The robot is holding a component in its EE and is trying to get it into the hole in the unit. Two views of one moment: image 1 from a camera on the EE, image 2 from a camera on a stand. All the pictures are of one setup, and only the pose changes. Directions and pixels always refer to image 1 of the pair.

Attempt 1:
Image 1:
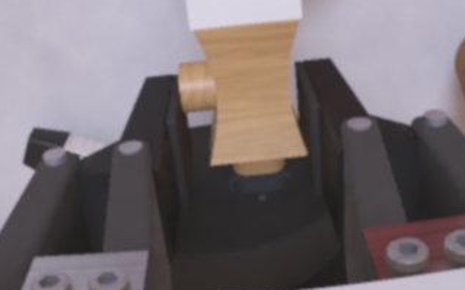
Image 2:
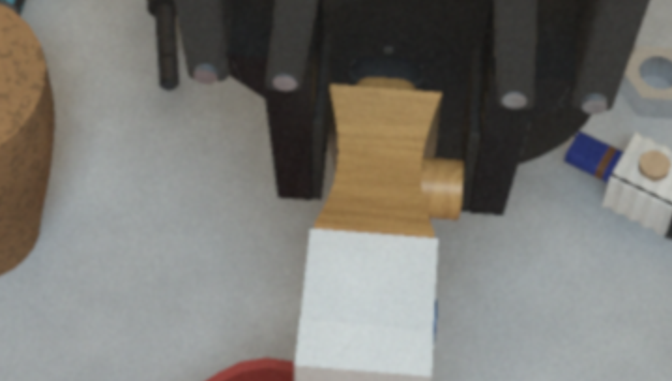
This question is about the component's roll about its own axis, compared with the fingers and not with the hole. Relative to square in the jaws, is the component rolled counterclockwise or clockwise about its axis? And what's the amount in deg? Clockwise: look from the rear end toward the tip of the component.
0 degrees
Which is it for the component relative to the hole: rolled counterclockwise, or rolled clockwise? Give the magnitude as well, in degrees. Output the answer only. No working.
0 degrees
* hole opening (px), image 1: [260, 181]
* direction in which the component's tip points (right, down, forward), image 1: [0.12, 0.91, 0.39]

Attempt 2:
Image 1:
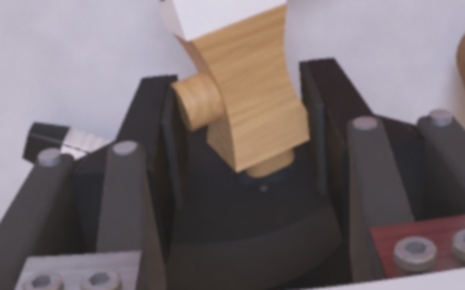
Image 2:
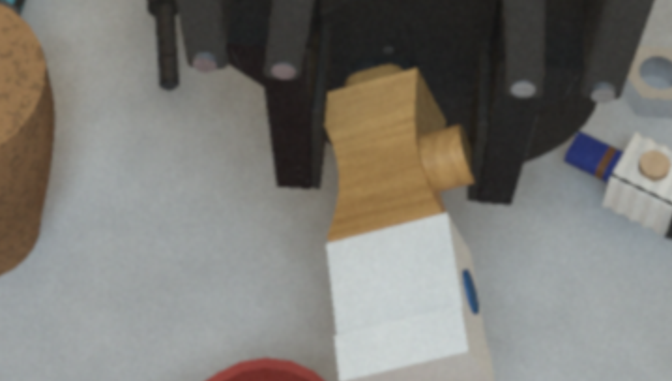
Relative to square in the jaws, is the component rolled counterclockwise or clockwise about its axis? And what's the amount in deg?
counterclockwise, 19 degrees
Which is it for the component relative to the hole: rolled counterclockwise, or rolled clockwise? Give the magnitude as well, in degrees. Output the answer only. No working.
counterclockwise, 19 degrees
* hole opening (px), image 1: [261, 172]
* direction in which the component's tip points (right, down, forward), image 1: [0.30, 0.89, 0.35]

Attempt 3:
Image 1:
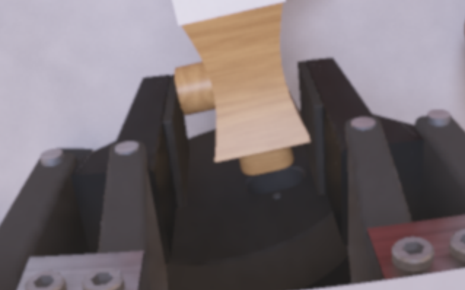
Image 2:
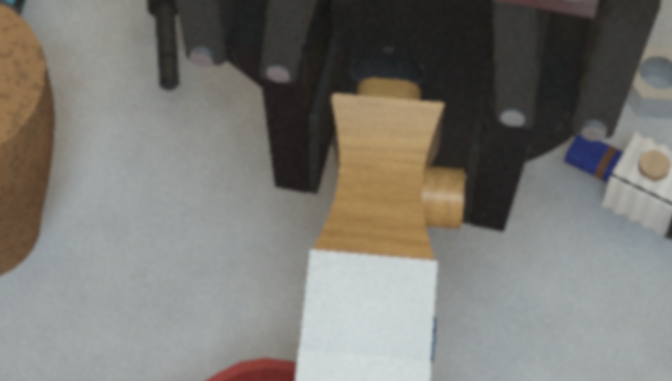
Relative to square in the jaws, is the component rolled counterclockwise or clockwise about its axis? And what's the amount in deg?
clockwise, 1 degree
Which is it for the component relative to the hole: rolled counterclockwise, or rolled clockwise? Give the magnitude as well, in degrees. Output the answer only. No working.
0 degrees
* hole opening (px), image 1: [274, 179]
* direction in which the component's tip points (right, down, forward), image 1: [0.23, 0.94, 0.24]

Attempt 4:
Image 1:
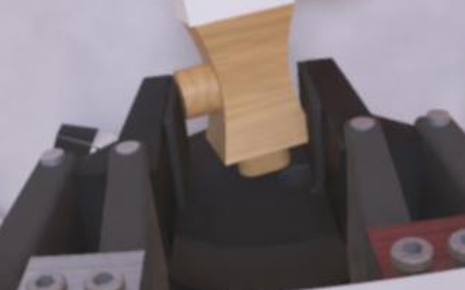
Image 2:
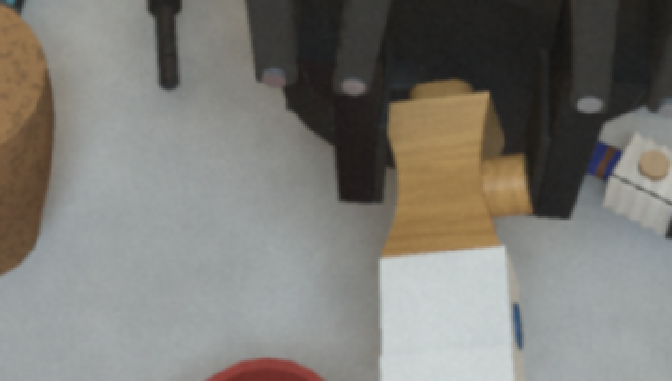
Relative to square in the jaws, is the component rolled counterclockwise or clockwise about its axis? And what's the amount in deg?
counterclockwise, 13 degrees
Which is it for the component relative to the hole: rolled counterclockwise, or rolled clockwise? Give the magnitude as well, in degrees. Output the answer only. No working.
counterclockwise, 14 degrees
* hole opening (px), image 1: [310, 174]
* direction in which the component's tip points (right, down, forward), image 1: [0.21, 0.94, 0.28]
